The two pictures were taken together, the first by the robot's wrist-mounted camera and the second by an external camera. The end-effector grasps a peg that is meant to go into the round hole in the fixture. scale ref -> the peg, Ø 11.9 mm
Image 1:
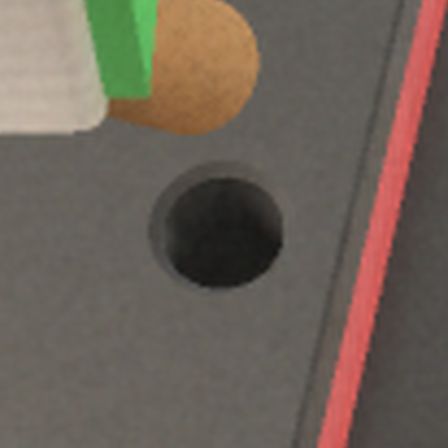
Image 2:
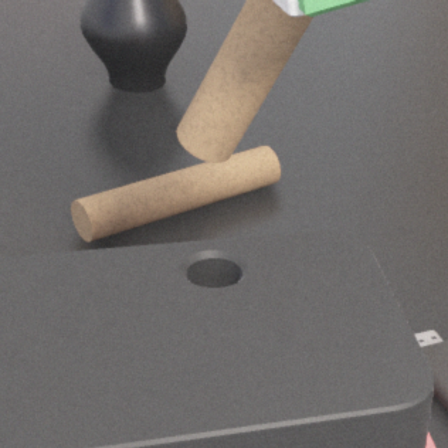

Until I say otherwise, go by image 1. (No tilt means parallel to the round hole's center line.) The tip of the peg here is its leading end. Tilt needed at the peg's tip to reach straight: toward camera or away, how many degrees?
Toward, 15°

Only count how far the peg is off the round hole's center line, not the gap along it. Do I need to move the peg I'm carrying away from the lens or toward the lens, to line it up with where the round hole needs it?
I need to move it toward the lens.

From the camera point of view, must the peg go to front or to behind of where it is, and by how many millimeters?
To front, 1.5 mm

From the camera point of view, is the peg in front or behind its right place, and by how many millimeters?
Behind, 1.5 mm

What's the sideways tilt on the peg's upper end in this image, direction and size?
Left, 23°

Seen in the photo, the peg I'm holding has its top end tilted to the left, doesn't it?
Yes

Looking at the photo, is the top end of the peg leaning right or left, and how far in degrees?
Left, 23°
